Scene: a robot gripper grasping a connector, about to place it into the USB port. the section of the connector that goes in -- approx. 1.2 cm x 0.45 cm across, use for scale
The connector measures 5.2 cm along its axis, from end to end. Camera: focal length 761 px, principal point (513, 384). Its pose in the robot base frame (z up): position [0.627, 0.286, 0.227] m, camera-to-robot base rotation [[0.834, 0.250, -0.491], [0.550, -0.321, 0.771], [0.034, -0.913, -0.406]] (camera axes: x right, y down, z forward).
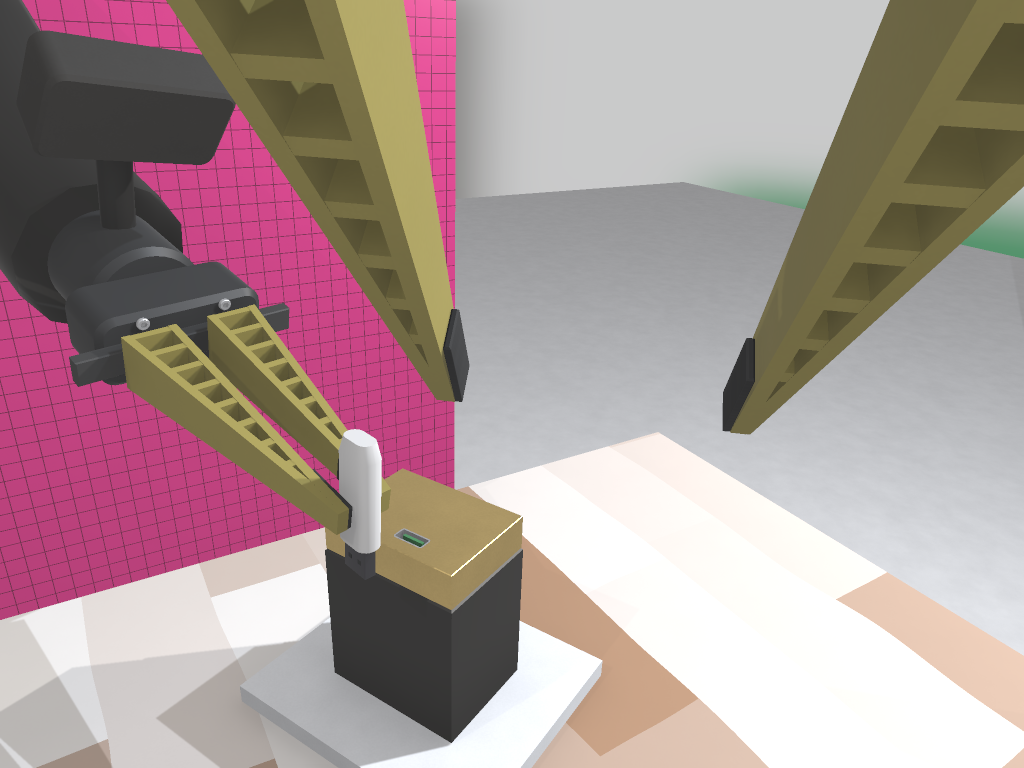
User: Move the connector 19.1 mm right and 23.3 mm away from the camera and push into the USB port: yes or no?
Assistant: No. Swing the connector's back end 3° left, pivoting on its lower end. Roll it 10° counterclockwise, as seen from its back end. Then make that move, and slide it straight in.

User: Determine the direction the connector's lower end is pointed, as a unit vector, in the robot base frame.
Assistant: [-0.05, -0.02, -1.00]

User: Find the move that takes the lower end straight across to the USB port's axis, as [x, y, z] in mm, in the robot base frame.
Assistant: [-2.1, 30.0, 0.0]

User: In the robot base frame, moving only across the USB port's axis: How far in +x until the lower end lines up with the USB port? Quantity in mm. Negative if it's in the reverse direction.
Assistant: -2.1

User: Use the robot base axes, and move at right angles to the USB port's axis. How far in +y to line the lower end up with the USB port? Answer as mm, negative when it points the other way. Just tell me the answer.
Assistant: 30.0
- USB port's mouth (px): (411, 538)
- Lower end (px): (360, 569)
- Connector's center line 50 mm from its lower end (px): (360, 443)
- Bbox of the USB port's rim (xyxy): [394, 529, 429, 547]
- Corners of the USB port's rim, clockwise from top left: (394, 535), (403, 529), (429, 540), (420, 547)
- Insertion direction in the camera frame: [-0.03, 0.91, 0.41]
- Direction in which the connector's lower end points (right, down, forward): [-0.08, 0.91, 0.41]
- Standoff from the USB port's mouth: 5.0 mm
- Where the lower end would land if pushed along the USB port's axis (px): (360, 581)
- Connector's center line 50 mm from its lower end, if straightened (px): (352, 442)
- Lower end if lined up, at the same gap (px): (411, 527)
